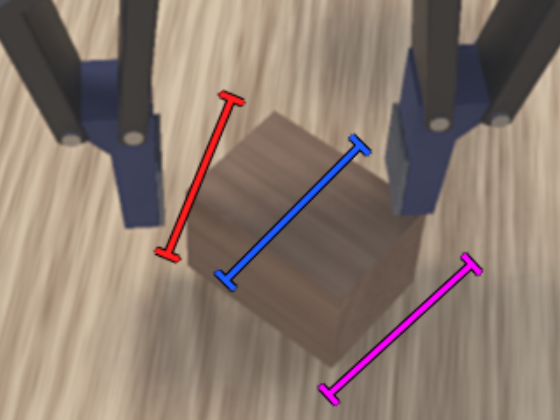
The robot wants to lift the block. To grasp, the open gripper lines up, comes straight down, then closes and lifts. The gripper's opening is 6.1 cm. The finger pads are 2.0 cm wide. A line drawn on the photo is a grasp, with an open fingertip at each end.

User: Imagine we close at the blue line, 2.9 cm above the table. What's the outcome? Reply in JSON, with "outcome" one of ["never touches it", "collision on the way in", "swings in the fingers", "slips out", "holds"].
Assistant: {"outcome": "holds"}
